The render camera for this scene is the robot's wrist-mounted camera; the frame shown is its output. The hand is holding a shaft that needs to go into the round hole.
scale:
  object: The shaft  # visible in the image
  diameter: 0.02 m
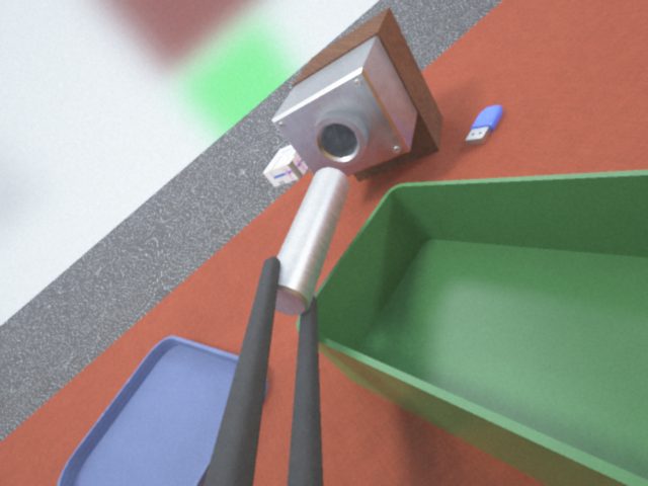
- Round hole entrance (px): (337, 143)
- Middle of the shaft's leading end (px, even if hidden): (332, 181)
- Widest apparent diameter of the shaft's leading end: 33 px
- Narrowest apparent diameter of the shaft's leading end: 25 px
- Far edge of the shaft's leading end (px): (327, 193)
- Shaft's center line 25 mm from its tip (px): (319, 213)
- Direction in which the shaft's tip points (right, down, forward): [0.26, -0.71, 0.65]
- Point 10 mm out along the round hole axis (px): (333, 152)
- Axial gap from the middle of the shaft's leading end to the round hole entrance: 36 mm
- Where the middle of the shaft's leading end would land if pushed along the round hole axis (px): (346, 144)
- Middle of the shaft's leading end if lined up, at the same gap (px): (322, 179)
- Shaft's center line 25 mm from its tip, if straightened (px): (319, 213)
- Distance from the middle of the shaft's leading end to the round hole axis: 6 mm
